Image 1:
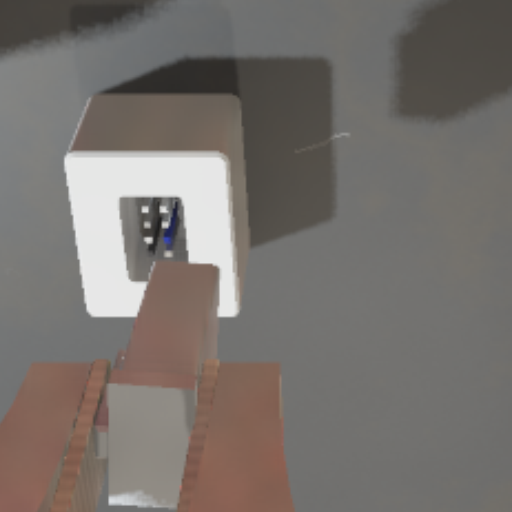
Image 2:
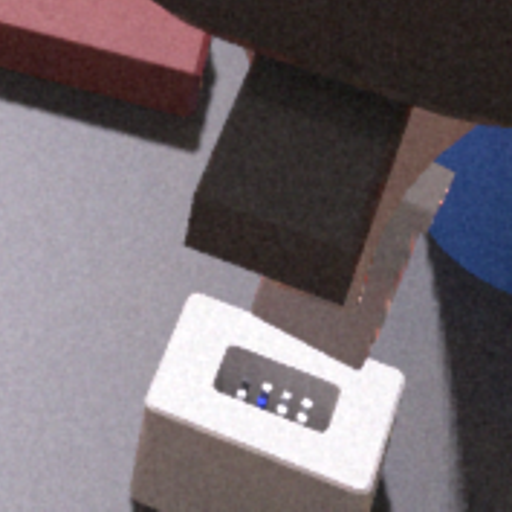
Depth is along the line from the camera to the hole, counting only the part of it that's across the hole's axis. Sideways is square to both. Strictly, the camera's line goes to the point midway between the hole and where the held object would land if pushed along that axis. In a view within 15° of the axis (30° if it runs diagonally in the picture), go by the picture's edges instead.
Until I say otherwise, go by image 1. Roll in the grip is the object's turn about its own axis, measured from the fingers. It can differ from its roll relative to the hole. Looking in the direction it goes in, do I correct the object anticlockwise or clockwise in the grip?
anticlockwise
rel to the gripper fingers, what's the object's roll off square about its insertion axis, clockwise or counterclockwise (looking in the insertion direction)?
clockwise
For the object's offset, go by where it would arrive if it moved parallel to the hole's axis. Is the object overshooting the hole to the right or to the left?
right
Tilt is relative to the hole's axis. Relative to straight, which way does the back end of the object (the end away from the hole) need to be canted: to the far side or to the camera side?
Far side
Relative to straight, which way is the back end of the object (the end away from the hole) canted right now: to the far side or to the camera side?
Camera side
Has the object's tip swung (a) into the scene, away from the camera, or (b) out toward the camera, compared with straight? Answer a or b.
a
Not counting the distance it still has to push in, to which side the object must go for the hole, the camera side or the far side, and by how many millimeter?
To the far side, 3.9 mm.
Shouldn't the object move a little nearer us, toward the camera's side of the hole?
No
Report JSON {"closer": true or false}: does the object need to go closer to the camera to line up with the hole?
{"closer": false}
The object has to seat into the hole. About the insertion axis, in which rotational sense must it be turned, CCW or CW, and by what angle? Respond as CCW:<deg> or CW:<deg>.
CCW:5
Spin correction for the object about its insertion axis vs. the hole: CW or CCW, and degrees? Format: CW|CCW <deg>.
CCW 5
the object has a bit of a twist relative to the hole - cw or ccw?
cw
